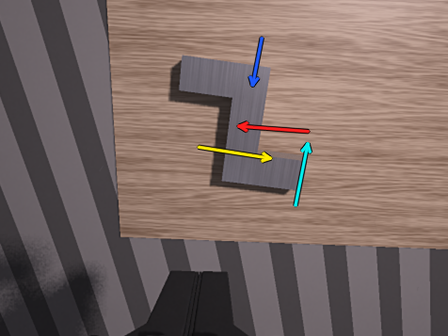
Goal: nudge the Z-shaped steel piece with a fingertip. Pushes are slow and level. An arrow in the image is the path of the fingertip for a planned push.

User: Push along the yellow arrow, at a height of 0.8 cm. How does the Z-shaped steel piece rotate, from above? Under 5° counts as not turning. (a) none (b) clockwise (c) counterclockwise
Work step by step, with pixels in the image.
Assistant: The push goes from [198, 147] to [270, 158].
In the image, it goes mostly right.
The center of mass is at [244, 124].
The push's line passes below the center of mass.
Pushing right, below the center of mass, turns it counterclockwise.
Answer: c
